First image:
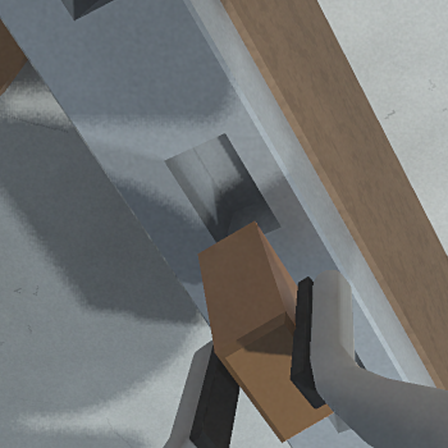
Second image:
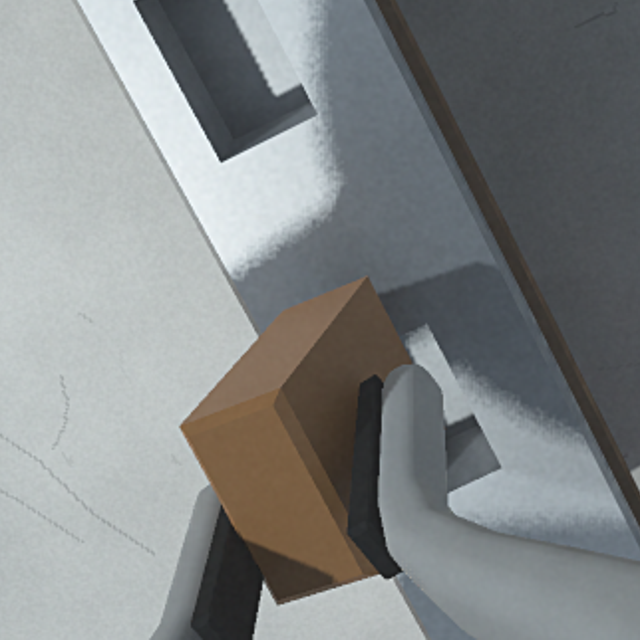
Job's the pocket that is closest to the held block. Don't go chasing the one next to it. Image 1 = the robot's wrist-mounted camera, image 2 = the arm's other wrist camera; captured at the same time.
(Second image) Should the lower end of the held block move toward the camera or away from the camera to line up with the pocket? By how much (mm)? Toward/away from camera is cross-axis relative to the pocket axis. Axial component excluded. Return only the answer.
away, 9.1 mm

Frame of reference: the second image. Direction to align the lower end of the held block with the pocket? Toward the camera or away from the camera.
away

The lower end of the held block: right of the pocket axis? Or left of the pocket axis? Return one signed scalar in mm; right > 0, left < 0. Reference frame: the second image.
-4.6

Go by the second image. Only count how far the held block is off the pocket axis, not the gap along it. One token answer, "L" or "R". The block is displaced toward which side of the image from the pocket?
L

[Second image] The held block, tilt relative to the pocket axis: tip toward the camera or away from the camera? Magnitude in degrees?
toward, 3°

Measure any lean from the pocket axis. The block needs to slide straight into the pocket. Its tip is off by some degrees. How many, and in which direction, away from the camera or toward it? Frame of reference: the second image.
3 degrees, toward the camera.

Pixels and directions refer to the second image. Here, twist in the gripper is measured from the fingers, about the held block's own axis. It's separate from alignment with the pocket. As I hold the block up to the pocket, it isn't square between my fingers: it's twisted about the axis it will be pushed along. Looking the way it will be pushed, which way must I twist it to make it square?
Counterclockwise

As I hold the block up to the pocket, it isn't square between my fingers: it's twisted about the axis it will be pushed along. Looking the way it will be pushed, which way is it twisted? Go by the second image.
Clockwise
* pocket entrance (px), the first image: (223, 194)
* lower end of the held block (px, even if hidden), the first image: (253, 276)
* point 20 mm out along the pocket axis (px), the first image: (197, 270)
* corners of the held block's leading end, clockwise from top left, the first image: (205, 252), (251, 225), (299, 298), (254, 324)
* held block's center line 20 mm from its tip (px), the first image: (277, 359)
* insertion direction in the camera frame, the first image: [0.06, -0.43, 0.90]
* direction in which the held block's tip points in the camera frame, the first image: [-0.21, -0.35, 0.91]
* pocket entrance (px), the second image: (418, 418)
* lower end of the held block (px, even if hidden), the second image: (366, 365)
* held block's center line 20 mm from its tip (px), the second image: (296, 473)
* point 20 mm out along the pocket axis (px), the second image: (428, 515)
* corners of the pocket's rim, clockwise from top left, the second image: (332, 368), (426, 323), (502, 468), (409, 510)
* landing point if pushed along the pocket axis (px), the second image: (366, 336)
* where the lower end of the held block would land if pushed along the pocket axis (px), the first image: (260, 245)

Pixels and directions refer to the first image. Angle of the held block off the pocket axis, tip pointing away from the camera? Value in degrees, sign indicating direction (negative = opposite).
8
